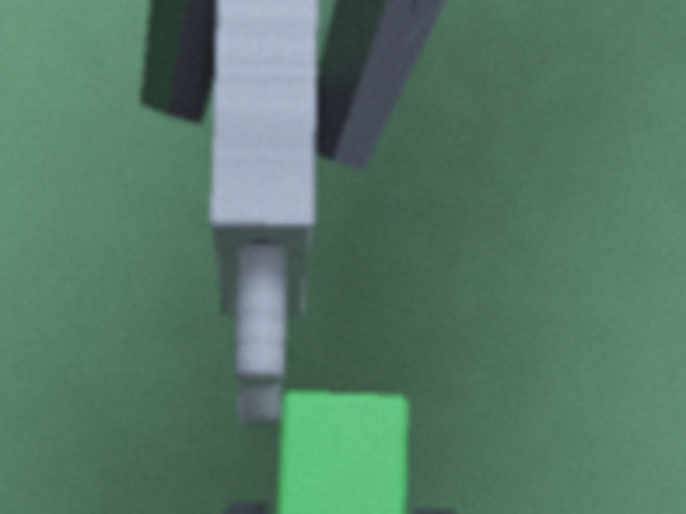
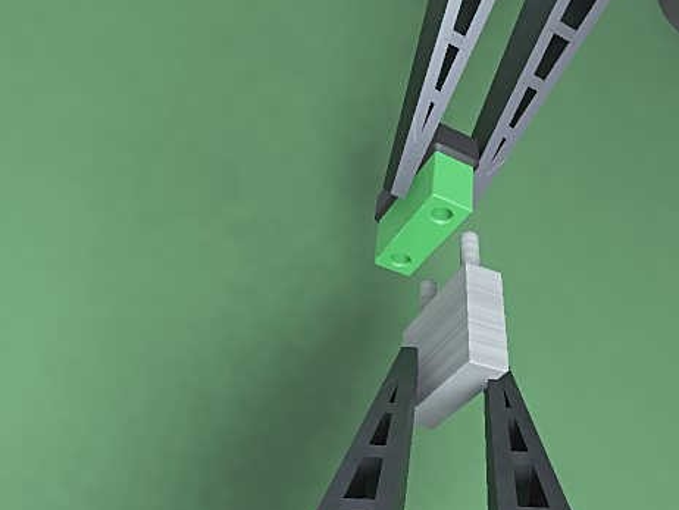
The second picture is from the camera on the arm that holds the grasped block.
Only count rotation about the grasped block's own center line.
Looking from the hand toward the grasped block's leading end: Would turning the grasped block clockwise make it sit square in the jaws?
No
